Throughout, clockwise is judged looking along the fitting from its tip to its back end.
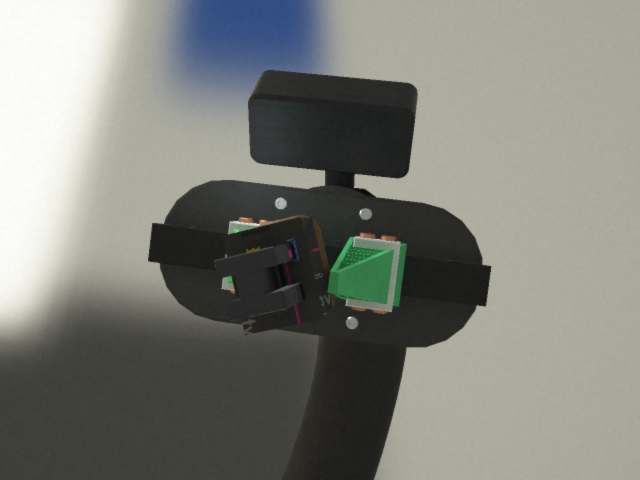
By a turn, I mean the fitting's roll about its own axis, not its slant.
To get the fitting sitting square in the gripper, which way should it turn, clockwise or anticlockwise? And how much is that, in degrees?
clockwise, 20°
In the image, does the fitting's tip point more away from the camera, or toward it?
toward
